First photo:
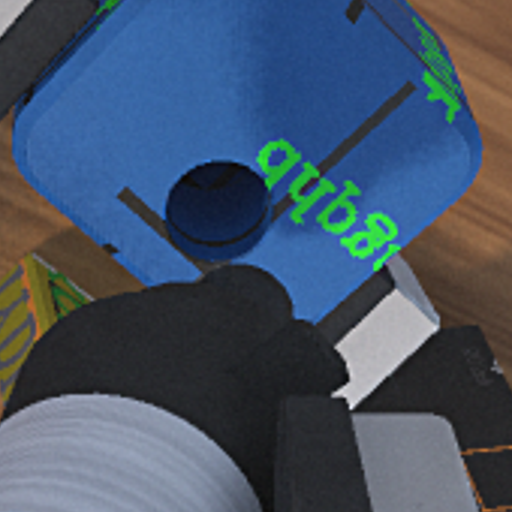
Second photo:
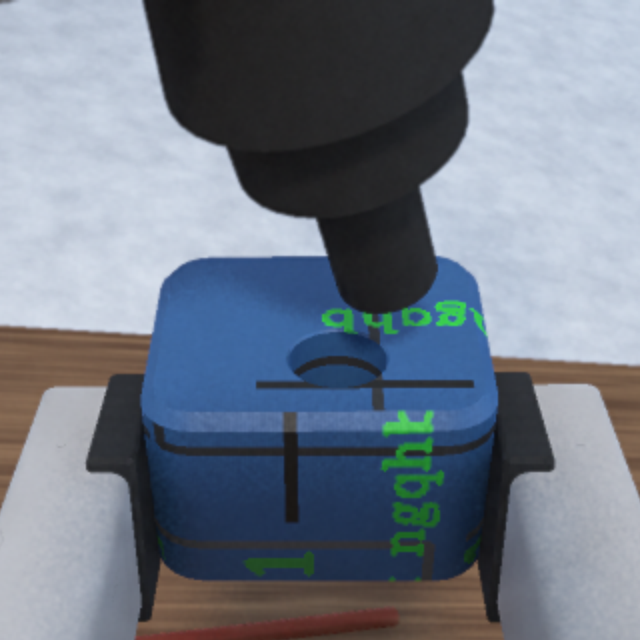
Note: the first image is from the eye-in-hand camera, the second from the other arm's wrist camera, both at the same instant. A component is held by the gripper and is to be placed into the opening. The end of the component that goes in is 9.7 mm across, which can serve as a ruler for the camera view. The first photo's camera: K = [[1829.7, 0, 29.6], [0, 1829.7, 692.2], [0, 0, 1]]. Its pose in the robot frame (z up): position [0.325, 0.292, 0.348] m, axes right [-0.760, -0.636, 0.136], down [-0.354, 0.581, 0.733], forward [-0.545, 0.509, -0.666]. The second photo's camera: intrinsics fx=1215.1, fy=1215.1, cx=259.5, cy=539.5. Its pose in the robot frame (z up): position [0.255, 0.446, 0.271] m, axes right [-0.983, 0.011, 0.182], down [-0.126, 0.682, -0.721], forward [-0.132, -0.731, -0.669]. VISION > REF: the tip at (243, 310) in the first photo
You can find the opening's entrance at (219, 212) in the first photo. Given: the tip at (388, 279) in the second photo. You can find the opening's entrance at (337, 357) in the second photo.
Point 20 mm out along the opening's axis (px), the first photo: (230, 315)
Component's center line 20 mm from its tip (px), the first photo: (185, 413)
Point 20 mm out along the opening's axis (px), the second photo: (340, 175)
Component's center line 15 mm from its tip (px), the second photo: (353, 150)
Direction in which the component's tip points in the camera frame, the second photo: [0.28, 0.57, 0.77]
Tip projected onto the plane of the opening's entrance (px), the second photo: (384, 369)
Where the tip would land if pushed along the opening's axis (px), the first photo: (236, 259)
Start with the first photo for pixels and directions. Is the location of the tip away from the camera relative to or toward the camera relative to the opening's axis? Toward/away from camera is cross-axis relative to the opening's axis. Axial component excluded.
Away
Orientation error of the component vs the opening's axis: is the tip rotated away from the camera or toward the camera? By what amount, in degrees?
5° away
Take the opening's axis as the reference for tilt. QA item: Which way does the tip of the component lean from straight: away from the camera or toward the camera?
The tip leans 5° away from the camera.
